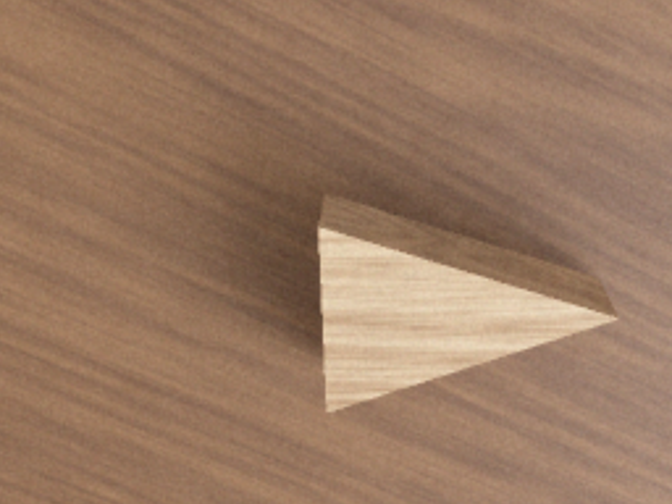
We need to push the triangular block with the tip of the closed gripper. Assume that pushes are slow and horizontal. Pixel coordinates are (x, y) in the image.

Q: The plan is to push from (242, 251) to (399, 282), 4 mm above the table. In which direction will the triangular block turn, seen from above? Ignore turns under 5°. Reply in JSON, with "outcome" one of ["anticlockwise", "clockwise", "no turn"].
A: {"outcome": "no turn"}
